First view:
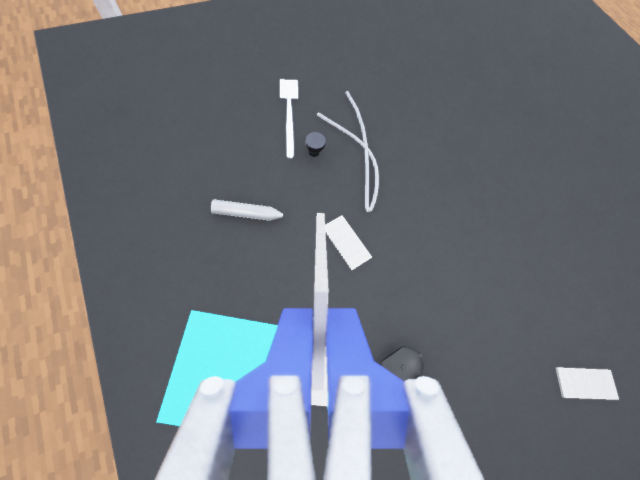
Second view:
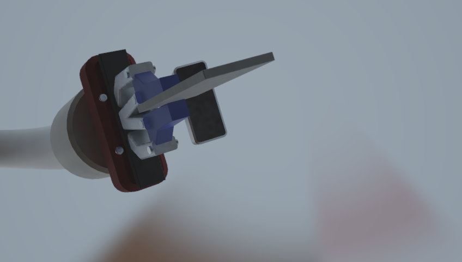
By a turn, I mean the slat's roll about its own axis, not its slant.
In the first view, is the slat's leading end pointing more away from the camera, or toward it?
Away

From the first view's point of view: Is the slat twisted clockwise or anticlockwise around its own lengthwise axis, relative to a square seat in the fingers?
Clockwise

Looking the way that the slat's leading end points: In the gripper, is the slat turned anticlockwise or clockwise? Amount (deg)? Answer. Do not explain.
Clockwise, 2 degrees

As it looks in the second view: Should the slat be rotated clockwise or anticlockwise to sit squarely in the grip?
Clockwise
